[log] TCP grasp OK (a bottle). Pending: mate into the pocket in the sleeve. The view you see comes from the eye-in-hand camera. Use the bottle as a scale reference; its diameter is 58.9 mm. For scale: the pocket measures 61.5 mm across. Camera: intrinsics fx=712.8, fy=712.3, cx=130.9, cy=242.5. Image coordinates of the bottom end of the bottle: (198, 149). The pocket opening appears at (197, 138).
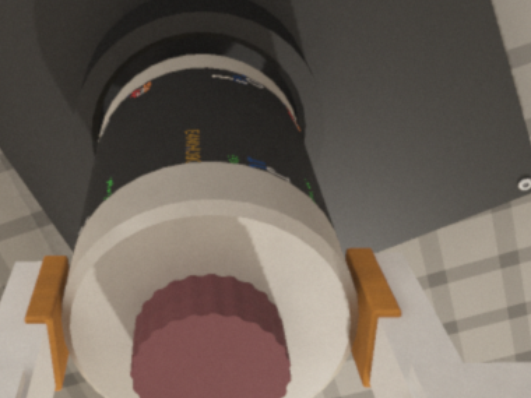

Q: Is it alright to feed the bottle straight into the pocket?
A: Yes. It's lined up and straight, so slide it straight in.
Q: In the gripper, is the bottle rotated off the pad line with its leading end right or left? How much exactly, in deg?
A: 0°
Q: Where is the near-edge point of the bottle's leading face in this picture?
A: (192, 59)
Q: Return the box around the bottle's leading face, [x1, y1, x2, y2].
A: [107, 59, 291, 227]
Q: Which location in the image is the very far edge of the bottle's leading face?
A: (203, 227)
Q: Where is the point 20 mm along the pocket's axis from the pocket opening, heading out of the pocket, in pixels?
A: (199, 167)
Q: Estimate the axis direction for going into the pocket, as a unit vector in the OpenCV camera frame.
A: [0.05, -0.54, 0.84]
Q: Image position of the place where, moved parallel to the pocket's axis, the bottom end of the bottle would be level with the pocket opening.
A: (197, 138)
